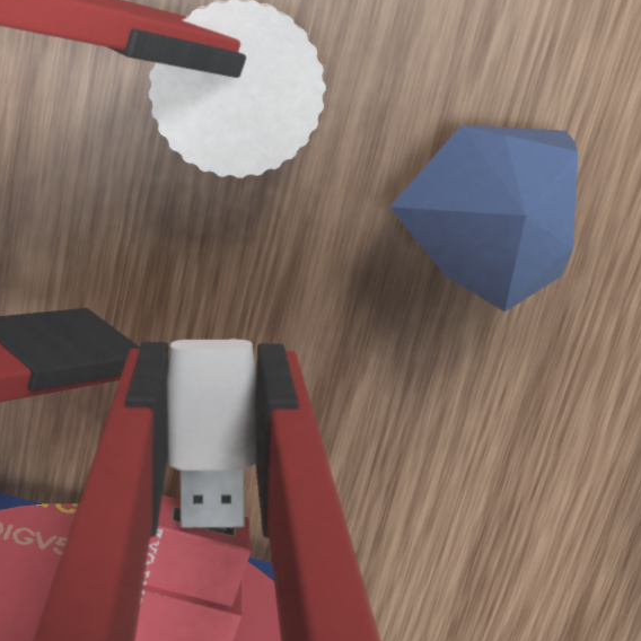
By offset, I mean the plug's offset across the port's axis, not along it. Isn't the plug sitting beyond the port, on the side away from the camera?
No
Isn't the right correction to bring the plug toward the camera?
No
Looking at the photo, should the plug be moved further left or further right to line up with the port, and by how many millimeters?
Further left, 2 mm
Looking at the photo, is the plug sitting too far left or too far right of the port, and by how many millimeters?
Too far right, 2 mm
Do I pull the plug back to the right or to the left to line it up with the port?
left
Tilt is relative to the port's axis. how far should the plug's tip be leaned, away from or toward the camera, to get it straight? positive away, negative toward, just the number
+6°
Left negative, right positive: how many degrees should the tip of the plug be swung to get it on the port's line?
-18°
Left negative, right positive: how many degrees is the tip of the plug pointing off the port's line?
18°
